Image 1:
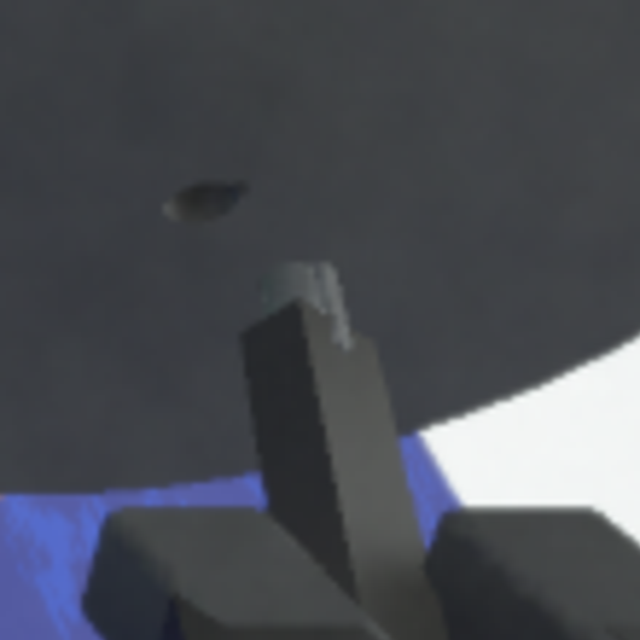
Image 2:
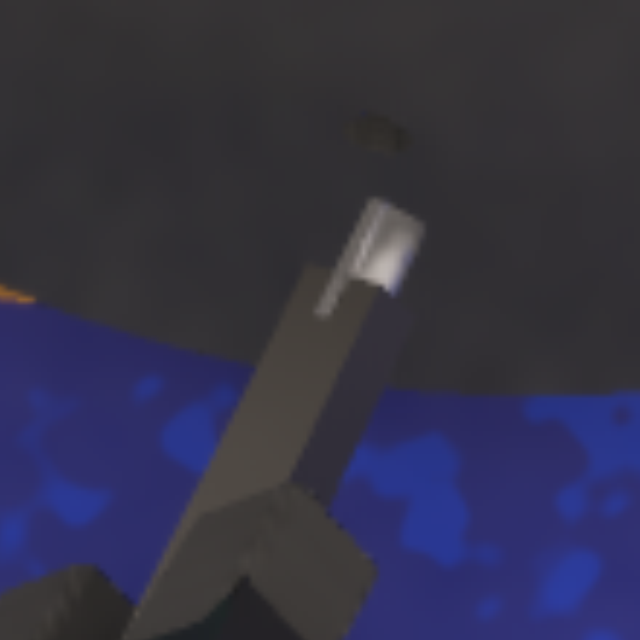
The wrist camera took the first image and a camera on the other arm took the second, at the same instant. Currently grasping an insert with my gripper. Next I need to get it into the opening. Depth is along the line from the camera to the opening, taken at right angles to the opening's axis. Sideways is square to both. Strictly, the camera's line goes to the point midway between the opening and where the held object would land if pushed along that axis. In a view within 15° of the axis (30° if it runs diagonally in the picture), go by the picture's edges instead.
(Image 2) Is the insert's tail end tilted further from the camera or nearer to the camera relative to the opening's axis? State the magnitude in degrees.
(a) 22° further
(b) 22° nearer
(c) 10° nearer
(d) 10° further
d
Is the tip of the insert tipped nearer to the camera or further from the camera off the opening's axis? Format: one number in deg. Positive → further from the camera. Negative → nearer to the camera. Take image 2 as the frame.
-10
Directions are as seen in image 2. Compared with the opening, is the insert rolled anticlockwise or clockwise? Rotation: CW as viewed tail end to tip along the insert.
anticlockwise
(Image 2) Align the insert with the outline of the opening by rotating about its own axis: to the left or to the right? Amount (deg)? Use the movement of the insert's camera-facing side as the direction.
right, 25°
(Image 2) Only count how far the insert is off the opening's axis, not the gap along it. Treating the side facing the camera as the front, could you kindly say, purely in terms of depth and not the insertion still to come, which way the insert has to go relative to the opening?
Toward the back
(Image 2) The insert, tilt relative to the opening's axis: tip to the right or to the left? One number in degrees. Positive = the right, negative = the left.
14
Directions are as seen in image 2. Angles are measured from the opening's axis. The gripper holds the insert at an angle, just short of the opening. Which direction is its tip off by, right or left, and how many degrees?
Right, 14 degrees
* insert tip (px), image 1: x=295, y=283
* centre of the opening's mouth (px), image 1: x=202, y=203
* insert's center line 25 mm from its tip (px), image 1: x=353, y=575
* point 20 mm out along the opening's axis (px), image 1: x=316, y=446
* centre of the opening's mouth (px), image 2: x=378, y=136
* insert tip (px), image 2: x=397, y=216
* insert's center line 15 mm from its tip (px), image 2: x=293, y=434
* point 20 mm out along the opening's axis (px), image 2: x=317, y=425
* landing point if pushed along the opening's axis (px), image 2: x=416, y=122
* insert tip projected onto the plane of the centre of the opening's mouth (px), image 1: x=257, y=206
